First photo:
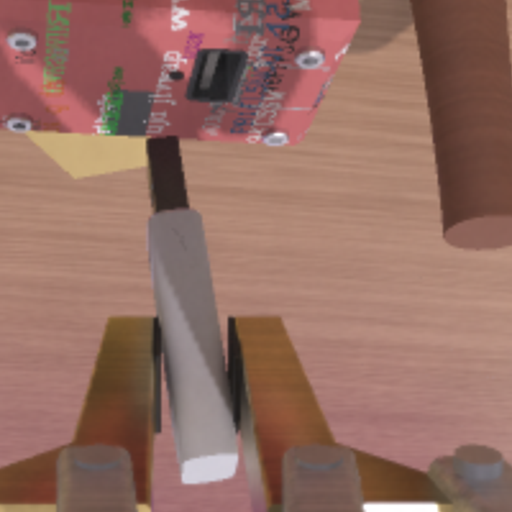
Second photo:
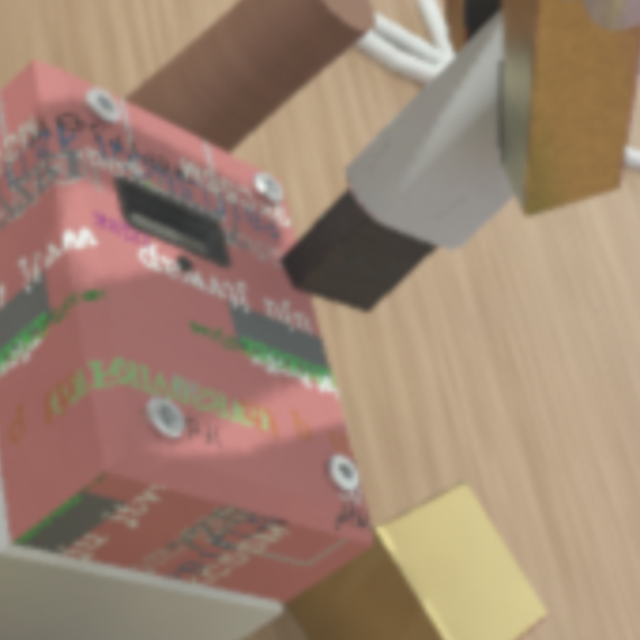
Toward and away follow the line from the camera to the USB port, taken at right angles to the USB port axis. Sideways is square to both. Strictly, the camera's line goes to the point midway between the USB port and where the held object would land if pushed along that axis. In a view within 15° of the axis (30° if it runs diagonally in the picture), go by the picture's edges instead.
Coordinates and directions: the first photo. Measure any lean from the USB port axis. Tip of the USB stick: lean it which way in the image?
Right
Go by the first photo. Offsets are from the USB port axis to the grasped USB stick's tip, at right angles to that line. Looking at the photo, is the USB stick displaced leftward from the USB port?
Yes
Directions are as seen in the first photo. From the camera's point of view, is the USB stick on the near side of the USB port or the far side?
The far side.
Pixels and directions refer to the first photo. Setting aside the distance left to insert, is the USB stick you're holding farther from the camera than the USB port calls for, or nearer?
Farther
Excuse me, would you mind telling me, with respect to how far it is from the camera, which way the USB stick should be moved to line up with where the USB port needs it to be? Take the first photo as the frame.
Nearer the camera
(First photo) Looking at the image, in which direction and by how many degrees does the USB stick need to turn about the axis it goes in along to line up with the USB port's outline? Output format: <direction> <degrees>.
clockwise 7
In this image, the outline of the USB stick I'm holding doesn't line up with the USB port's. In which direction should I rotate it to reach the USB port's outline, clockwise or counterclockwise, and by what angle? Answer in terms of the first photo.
Clockwise, 7°.
